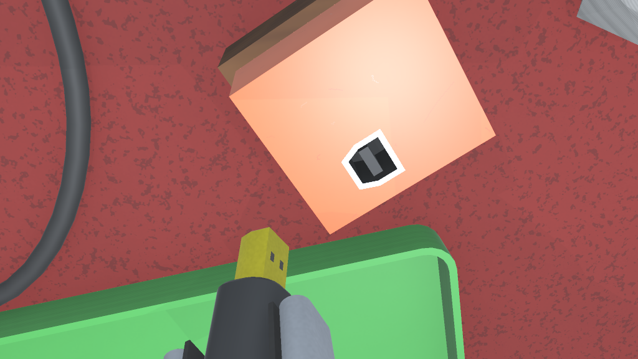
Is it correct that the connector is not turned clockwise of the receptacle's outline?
No
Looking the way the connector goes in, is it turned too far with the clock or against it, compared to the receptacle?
With it
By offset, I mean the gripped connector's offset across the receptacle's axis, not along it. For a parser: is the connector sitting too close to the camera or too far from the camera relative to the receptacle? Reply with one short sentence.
It is too far from the camera.
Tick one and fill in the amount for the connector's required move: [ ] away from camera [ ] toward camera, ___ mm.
Toward camera, 10 mm
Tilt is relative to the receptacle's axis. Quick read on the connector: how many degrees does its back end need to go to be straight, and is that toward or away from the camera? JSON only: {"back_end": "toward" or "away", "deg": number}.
{"back_end": "toward", "deg": 26}
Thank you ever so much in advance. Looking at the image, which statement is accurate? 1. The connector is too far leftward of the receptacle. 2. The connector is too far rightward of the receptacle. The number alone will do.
1
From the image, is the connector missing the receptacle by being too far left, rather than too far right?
Yes
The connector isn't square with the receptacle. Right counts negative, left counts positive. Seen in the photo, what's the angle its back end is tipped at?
13°
